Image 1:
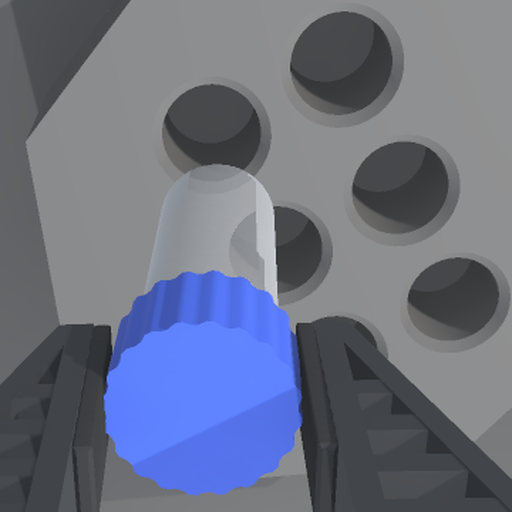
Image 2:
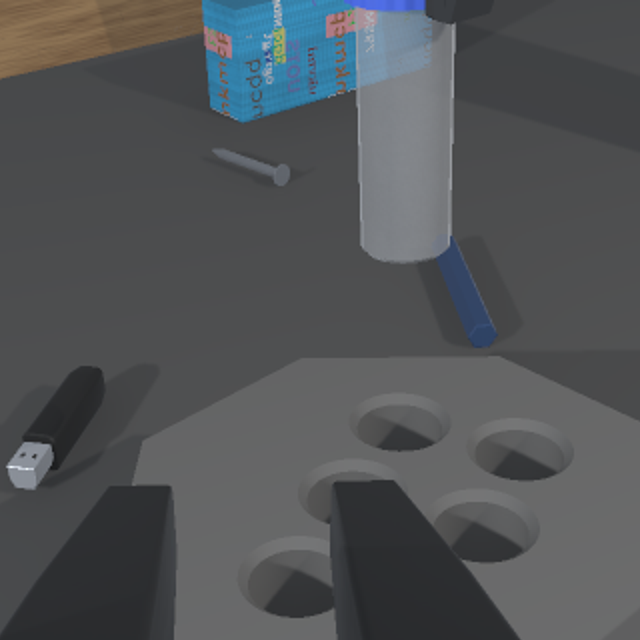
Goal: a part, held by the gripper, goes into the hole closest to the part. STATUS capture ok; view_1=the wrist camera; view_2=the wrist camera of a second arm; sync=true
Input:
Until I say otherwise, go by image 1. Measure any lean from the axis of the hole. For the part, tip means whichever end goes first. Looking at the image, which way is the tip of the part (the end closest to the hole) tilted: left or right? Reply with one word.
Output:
right

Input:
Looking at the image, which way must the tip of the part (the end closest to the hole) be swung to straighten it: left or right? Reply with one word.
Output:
left
